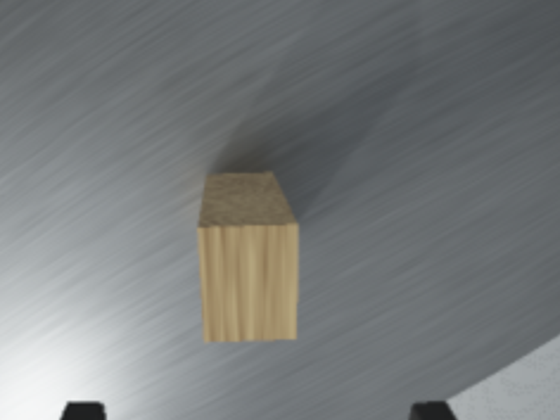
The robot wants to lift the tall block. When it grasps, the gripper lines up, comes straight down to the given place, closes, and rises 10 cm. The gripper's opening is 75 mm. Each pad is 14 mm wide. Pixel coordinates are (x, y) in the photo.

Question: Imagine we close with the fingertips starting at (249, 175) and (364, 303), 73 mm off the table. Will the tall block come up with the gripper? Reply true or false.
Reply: false
